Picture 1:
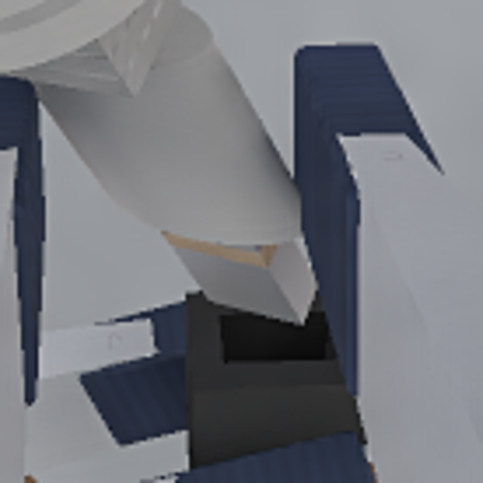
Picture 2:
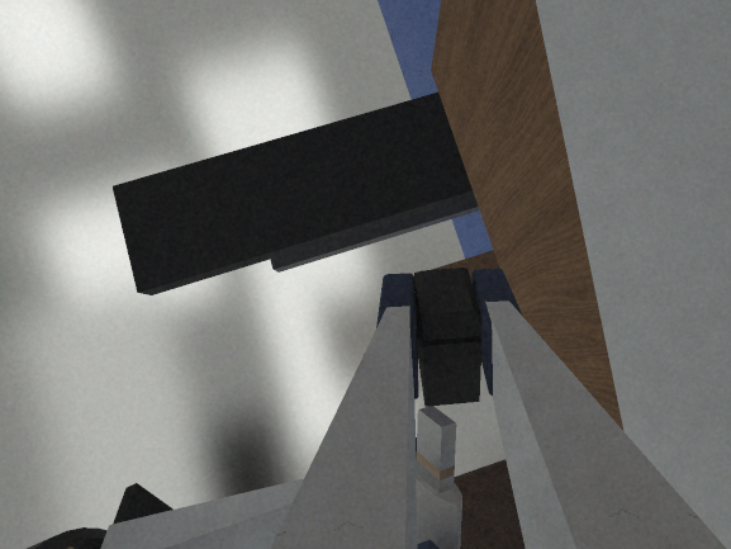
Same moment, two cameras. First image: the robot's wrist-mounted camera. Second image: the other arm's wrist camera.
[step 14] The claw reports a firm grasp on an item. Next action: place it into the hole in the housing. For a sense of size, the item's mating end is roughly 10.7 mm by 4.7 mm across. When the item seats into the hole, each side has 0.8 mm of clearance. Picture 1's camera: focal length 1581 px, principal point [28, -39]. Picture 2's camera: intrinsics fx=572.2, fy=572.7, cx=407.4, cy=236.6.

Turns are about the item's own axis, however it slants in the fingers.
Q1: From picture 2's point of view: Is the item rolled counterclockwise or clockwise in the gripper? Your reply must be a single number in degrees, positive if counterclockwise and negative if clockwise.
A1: 27

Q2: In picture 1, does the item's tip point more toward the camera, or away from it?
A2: away

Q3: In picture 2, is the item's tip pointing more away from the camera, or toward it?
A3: toward
